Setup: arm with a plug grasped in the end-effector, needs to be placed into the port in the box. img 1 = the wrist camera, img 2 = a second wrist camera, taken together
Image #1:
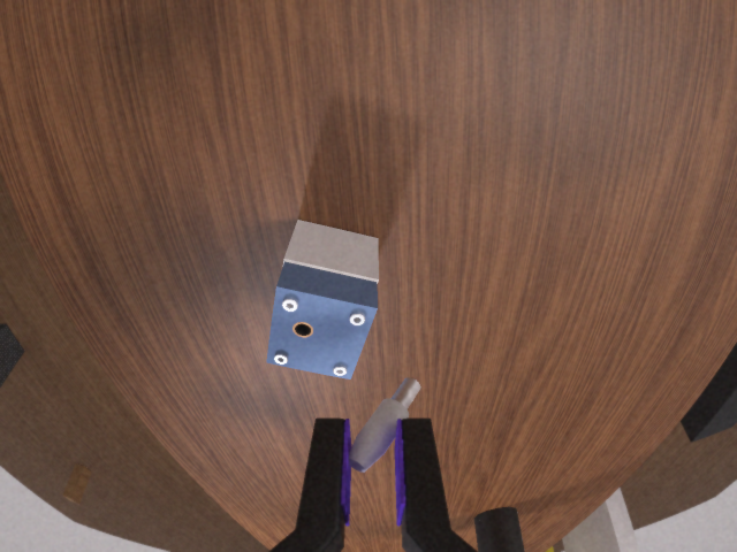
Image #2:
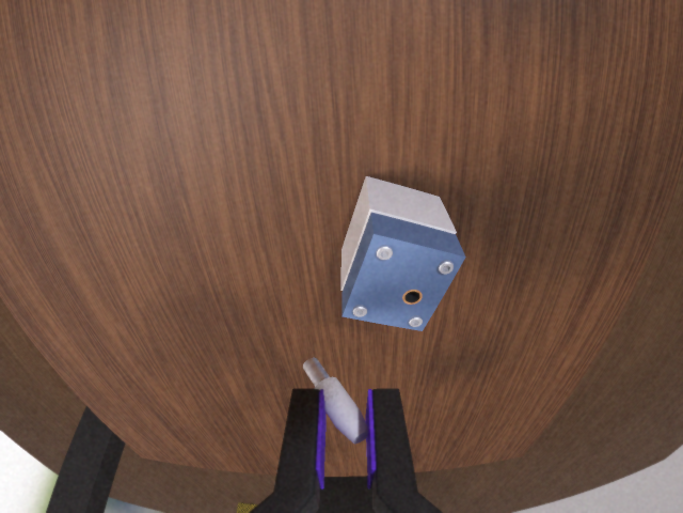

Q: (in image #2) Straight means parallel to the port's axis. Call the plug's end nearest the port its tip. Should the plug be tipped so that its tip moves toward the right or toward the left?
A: Its tip should move toward the right.
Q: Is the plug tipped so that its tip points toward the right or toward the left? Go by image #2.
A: Its tip points toward the left.
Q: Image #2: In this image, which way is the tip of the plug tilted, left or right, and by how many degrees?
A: Left, 31 degrees
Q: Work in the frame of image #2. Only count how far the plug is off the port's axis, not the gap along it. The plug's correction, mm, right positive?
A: 36.5 mm
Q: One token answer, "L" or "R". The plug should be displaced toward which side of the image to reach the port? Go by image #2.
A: R
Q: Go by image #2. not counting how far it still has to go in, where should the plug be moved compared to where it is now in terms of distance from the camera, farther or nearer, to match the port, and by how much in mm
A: nearer, 1.5 mm
